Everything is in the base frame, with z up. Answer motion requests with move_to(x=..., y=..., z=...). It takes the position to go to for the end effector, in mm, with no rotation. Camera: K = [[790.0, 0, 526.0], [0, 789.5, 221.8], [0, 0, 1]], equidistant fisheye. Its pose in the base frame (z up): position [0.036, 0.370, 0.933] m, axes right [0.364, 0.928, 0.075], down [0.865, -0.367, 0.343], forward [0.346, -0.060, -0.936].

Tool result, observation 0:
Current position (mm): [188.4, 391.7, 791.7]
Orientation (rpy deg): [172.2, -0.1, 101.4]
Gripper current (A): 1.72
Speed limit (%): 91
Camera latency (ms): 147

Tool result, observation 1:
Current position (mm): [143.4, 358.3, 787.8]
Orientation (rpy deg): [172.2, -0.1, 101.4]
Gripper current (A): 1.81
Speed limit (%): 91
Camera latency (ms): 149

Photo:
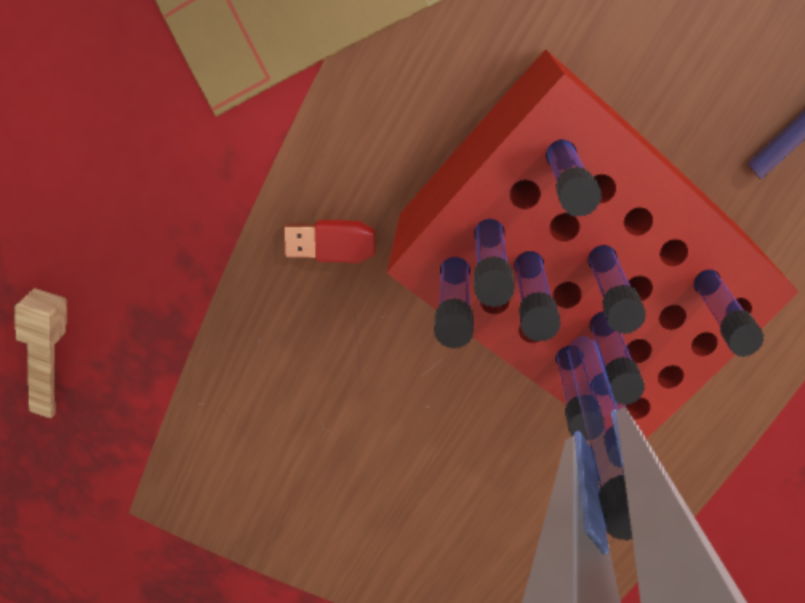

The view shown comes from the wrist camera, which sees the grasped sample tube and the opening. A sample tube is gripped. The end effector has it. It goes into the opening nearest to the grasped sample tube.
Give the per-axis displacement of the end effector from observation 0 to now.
[-45.0, -33.4, -3.9]
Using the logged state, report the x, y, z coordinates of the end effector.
[143.4, 358.3, 787.8]
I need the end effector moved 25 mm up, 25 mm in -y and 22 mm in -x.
move_to(x=121.4, y=333.3, z=812.8)
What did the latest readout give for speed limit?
91%
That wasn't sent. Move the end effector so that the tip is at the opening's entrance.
move_to(x=143.6, y=358.3, z=752.9)
